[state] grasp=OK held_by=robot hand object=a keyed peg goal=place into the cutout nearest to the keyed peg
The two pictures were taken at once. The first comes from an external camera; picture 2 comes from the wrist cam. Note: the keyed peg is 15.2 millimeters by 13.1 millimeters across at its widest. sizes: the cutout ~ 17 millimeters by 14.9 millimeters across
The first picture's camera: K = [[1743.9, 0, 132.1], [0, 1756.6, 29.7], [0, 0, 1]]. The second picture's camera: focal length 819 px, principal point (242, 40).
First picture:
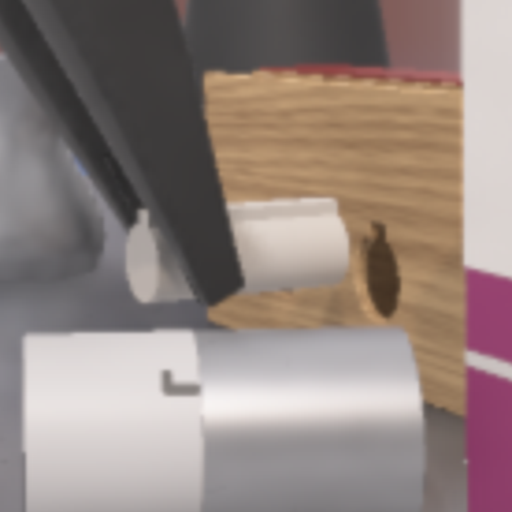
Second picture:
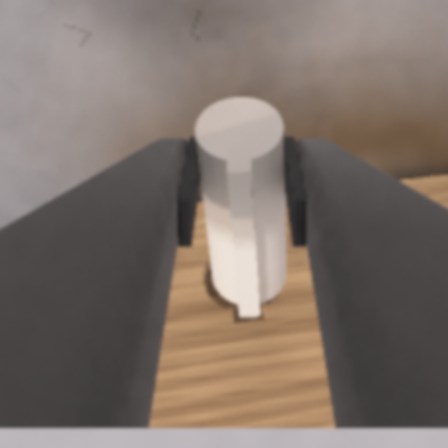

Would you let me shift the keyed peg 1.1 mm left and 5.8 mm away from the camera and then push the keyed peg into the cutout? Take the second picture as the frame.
No. Turn the keyed peg 7° counterclockwise, as seen from its back end. Then make that move, and guide it straight in.
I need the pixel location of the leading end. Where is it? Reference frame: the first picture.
(329, 247)
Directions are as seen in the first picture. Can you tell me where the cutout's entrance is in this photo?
(376, 278)
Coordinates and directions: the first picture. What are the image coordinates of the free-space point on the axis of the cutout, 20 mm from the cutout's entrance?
(276, 286)
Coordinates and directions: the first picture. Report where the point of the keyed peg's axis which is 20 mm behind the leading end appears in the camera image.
(228, 256)
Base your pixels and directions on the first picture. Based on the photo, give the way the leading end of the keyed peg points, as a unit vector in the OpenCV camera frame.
[0.91, -0.02, 0.41]
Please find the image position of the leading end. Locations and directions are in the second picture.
(249, 272)
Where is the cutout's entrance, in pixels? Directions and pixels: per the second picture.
(243, 274)
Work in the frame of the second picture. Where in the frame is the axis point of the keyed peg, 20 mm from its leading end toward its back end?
(244, 198)
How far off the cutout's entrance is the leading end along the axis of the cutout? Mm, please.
9.1 mm
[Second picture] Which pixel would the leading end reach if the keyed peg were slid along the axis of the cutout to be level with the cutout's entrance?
(250, 301)
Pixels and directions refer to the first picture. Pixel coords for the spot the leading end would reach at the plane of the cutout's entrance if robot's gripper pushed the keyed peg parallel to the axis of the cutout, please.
(374, 244)
